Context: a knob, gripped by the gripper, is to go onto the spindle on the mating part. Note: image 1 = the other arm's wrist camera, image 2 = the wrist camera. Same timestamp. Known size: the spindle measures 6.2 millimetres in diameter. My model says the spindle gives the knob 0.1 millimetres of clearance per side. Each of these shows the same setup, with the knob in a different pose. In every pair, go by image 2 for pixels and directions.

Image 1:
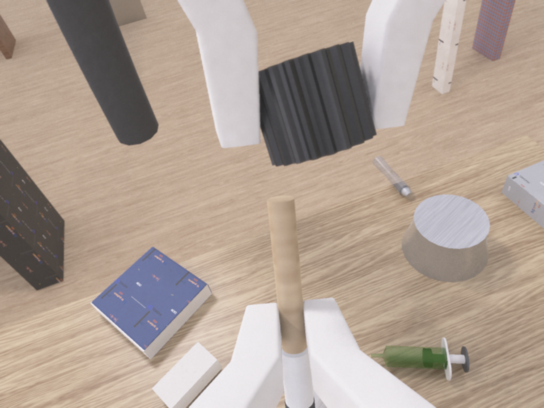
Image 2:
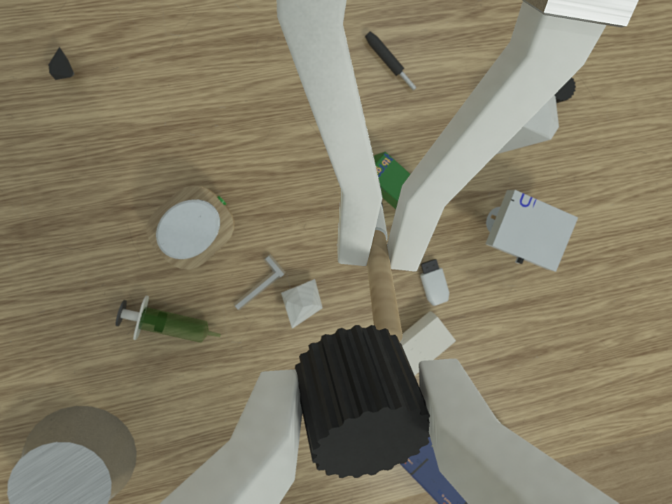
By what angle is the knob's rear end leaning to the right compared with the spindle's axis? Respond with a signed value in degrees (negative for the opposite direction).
11.2

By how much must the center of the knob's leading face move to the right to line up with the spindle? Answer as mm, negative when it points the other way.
9.1

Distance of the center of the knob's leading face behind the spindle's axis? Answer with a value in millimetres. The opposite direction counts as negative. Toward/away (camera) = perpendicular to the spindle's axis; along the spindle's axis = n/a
-5.0

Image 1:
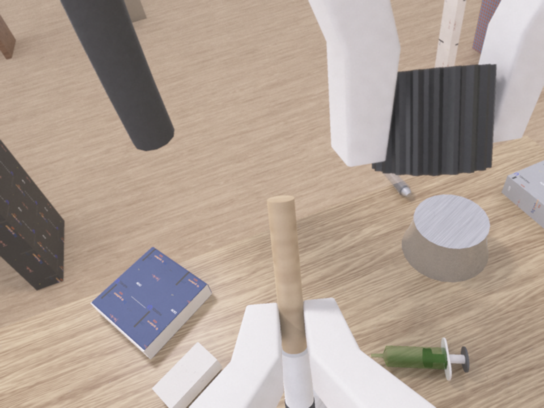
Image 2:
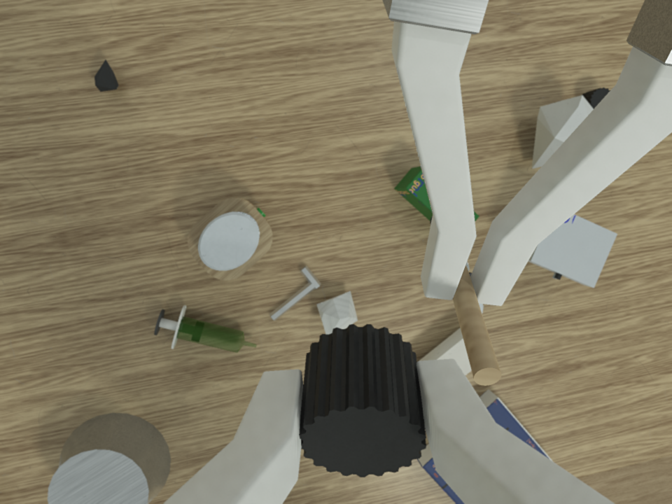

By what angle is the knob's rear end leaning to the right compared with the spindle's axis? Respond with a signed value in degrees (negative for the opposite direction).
-1.7

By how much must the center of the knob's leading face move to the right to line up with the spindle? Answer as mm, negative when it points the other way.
26.3

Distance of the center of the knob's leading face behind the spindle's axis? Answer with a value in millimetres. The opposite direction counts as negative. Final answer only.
-17.8

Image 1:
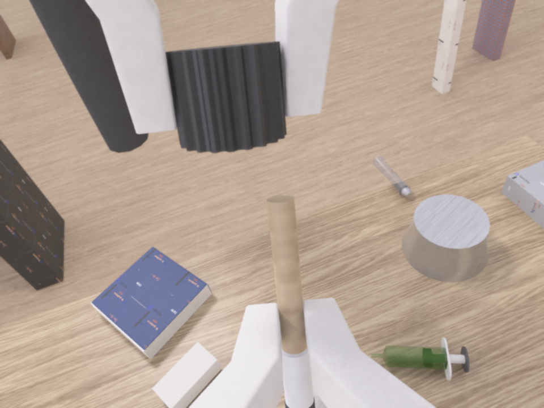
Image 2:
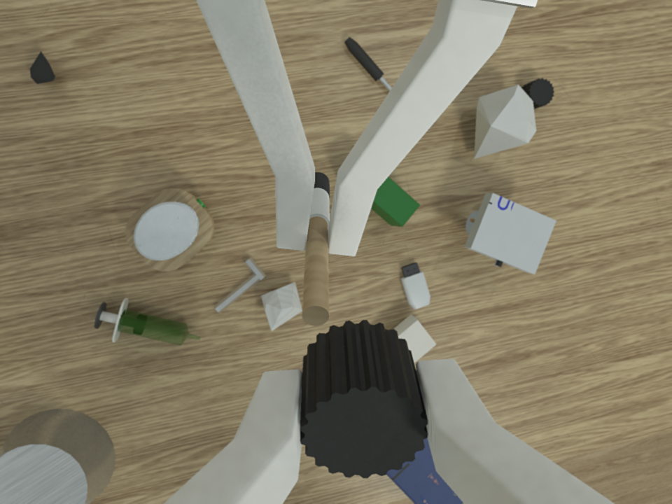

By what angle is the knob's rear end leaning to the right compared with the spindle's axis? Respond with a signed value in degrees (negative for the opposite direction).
0.6

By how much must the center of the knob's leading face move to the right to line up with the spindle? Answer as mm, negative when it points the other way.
-8.9

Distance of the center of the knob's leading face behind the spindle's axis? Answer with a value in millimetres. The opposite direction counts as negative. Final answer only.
0.4
